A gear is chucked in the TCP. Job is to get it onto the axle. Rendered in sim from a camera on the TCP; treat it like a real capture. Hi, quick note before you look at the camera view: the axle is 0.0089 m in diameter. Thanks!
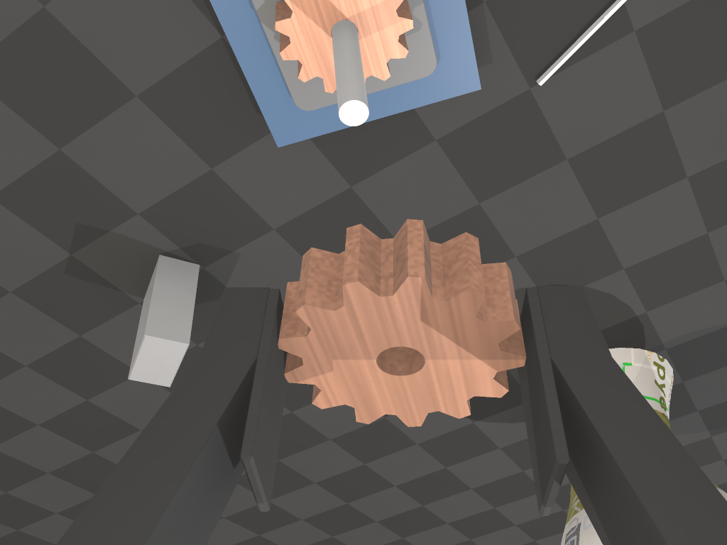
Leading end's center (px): (400, 304)
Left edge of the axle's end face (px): (338, 115)
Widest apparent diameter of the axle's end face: 30 px
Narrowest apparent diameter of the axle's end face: 26 px
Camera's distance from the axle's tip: 20.4 cm
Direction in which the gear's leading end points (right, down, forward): [0.03, -0.72, 0.69]
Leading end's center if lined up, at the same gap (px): (377, 321)
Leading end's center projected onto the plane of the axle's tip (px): (369, 97)
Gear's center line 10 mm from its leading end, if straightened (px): (406, 343)
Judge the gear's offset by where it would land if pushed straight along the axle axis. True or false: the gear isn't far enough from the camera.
True
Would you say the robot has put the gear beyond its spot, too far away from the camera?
No
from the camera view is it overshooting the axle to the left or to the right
to the right
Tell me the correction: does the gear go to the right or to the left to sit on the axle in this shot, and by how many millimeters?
To the left, 5.2 millimeters
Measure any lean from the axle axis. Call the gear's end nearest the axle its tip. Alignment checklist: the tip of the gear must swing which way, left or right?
left
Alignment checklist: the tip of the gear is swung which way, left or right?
right
